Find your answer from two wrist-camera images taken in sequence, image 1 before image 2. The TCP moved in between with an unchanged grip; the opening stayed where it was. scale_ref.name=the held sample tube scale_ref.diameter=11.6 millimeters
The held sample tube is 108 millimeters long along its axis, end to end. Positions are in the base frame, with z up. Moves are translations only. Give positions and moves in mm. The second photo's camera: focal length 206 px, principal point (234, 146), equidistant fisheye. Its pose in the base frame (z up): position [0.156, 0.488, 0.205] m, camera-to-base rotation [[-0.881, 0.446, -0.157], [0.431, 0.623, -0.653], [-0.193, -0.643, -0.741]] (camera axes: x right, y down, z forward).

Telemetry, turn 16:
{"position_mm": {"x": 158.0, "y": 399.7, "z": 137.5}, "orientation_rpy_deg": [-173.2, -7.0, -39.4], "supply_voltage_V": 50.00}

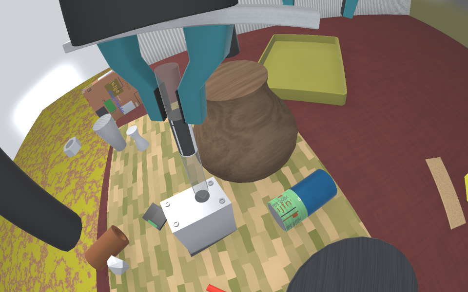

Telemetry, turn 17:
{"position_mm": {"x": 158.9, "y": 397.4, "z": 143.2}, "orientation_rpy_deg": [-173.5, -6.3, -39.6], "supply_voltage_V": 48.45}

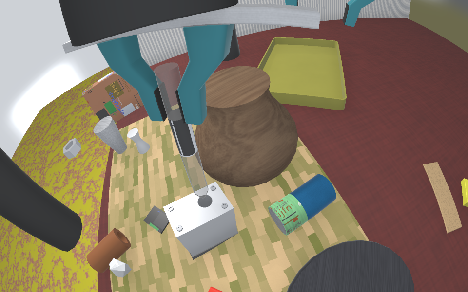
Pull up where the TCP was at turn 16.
{"x": 158.0, "y": 399.7, "z": 137.5}
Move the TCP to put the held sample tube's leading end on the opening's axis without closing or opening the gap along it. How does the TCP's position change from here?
{"x": -0.1, "y": 0.0, "z": 0.0}
